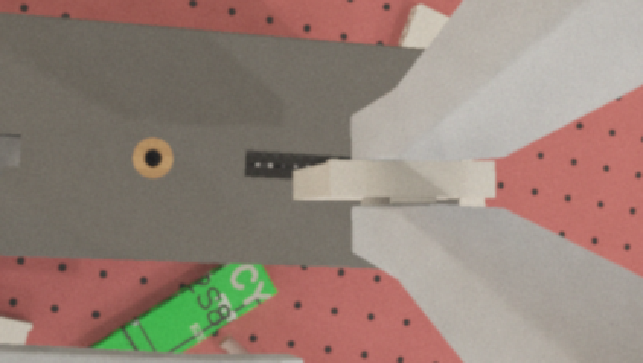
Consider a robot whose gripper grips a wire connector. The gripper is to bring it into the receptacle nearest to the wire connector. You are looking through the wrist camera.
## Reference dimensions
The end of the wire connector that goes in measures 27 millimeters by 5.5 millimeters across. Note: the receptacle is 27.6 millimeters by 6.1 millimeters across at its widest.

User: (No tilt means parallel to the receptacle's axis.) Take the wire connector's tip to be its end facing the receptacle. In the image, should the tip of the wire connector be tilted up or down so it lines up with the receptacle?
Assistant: up
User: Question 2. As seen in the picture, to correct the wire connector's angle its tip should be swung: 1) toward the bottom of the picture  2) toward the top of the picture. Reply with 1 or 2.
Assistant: 2
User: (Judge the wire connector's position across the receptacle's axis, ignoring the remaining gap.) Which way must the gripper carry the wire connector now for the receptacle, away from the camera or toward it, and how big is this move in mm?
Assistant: Toward the camera, 2.8 mm.
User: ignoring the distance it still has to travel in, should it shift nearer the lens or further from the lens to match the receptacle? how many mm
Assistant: nearer the lens, 2.8 mm
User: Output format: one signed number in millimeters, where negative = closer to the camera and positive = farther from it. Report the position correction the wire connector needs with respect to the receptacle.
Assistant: -2.8
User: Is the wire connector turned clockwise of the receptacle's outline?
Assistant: No.
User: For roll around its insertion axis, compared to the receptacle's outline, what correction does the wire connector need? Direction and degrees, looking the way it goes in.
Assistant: Clockwise 3°
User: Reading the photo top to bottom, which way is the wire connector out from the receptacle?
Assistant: Toward the bottom
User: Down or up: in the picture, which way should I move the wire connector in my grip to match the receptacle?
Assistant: up
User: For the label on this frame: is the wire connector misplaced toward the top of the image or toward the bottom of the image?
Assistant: Bottom
